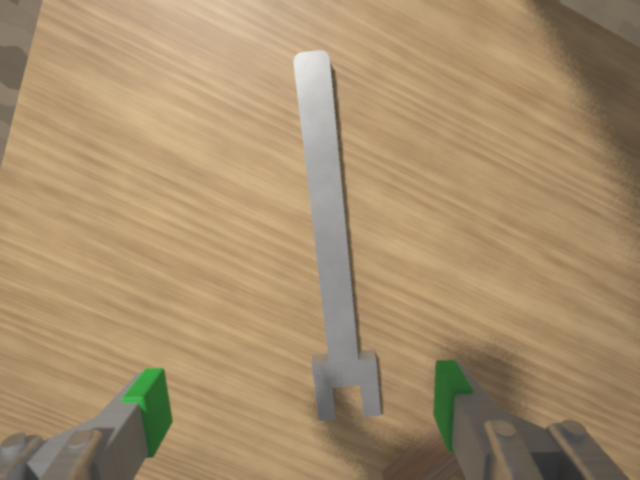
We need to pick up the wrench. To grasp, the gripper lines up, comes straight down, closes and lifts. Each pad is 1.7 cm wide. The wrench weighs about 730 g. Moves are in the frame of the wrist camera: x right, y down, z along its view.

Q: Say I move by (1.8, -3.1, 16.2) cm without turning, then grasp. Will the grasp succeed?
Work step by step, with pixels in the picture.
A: Open fingertips: (280, 262) and (390, 259)
Their height above the table: 0.6 cm
Way in: clear.
The fingers overlap it by 0.7 cm from their tips.
Width at the pads: 2.3 cm
Once gripped, the pads press on it head-on.
Weight: about 730 g
Center of mass: (334, 271), 0.8 cm horizontally from the middle of where it's gripped
The pads can hold that.
Answer: Yes.

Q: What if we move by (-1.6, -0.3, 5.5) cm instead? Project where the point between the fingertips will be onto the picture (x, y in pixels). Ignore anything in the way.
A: (271, 336)

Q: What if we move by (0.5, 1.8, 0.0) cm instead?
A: (317, 451)
